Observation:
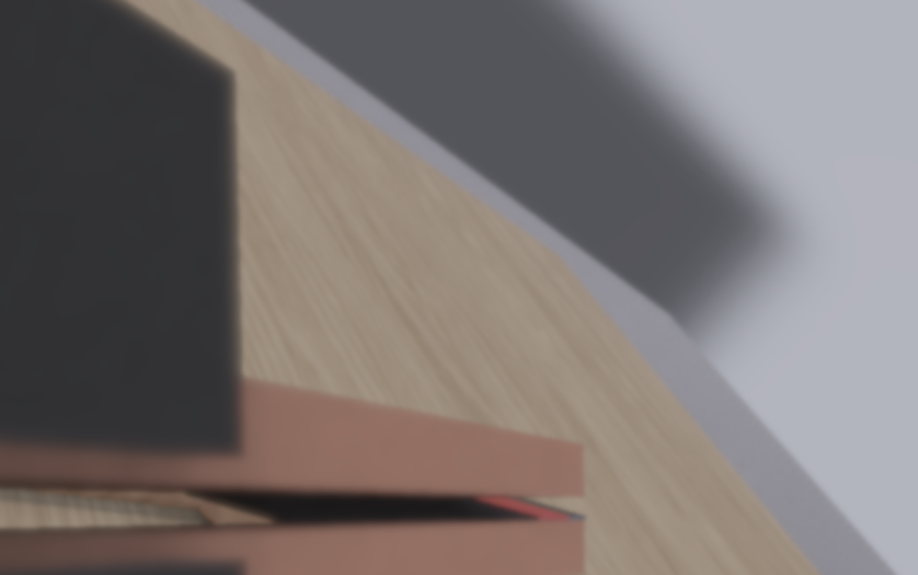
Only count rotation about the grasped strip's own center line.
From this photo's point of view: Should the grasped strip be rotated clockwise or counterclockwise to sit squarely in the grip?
counterclockwise

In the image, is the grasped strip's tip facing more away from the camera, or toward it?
away
